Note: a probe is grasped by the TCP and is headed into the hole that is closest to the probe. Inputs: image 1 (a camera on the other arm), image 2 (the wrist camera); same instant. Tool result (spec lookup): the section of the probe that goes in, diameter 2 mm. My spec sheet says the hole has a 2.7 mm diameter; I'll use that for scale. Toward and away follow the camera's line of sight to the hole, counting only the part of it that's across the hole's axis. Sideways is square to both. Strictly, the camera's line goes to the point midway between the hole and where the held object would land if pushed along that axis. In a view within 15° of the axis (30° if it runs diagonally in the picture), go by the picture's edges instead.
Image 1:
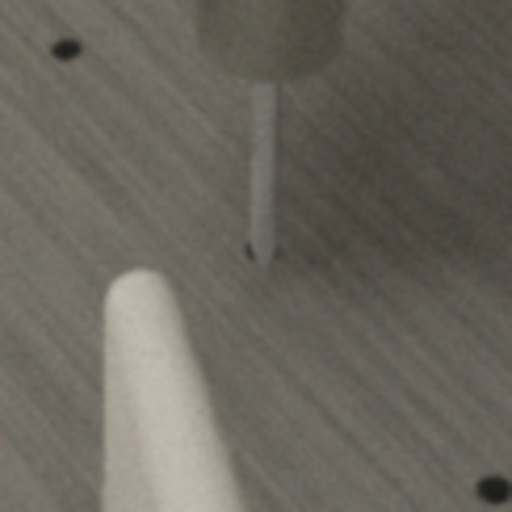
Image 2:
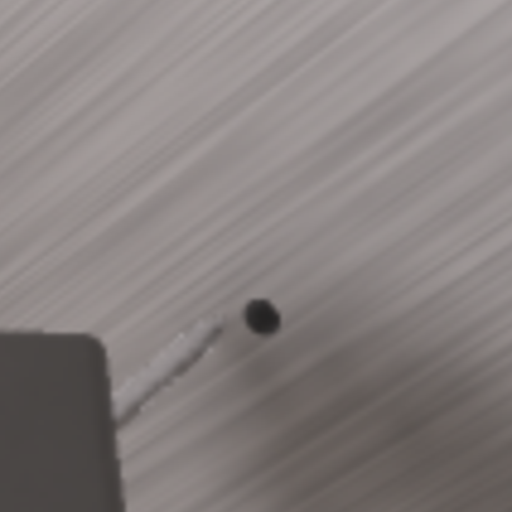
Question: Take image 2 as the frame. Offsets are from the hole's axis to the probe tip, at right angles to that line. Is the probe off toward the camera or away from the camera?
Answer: away from the camera
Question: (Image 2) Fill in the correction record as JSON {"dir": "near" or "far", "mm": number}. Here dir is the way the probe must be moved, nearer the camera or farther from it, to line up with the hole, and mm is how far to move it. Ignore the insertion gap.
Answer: {"dir": "near", "mm": 2.1}
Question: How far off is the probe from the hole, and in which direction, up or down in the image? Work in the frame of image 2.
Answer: 1.6 mm up
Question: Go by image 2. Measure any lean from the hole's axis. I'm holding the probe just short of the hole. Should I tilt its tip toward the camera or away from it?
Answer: Away from the camera.
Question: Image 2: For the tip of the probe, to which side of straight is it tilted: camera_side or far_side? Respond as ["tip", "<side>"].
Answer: ["tip", "camera_side"]
